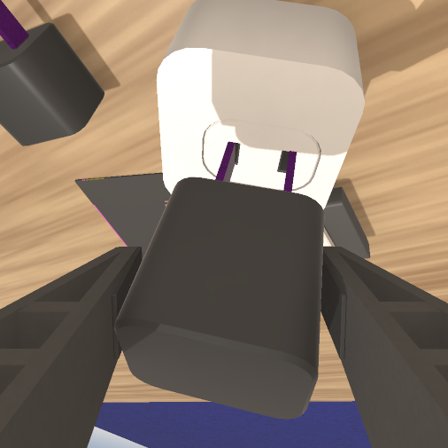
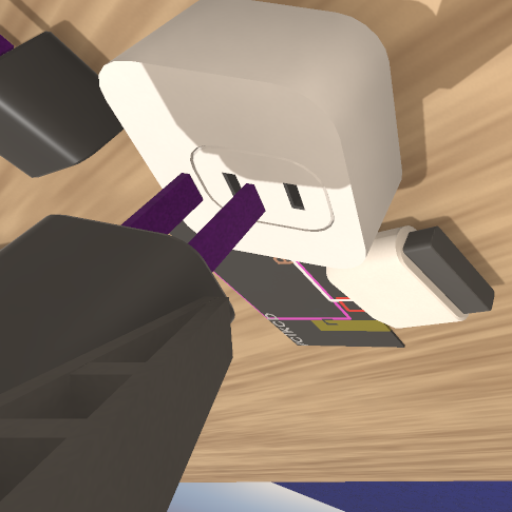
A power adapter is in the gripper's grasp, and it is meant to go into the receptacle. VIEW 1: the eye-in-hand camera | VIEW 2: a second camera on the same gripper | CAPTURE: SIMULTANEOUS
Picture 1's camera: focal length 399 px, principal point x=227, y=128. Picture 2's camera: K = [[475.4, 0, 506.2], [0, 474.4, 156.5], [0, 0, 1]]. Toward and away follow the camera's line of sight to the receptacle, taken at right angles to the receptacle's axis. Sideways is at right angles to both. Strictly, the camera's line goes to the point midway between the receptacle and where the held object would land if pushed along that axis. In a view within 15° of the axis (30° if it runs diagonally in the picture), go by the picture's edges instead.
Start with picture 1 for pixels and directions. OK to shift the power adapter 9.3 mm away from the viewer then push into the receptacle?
No. Tilt the power adapter's rear end 3° to the right and 4° away from the viewer, pivoting on its tip. Twist it 5° clockwise, as seen from its rear end. Then make that move, and guide it straight in.

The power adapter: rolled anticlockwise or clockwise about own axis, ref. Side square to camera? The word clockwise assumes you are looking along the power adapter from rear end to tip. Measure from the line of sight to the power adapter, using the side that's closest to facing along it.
Anticlockwise

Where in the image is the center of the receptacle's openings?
x=259, y=157

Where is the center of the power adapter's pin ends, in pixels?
x=261, y=156

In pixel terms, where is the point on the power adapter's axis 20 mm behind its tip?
x=243, y=234

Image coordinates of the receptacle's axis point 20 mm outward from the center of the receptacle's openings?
x=248, y=228

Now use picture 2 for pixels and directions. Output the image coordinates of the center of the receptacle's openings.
x=264, y=191

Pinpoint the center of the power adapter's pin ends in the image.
x=225, y=190

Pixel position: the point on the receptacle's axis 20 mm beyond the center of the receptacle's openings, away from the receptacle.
x=202, y=275

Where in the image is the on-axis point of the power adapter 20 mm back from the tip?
x=132, y=282

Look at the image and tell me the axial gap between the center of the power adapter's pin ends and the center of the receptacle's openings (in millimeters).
8.3

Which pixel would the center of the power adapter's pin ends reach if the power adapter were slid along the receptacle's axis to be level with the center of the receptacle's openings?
x=251, y=158

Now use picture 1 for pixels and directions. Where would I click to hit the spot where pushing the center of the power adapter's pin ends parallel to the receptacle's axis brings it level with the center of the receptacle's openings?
x=265, y=130

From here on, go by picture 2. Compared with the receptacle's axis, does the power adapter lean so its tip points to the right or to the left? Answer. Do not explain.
Right

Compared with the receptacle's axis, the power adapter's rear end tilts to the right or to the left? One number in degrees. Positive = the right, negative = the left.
-5
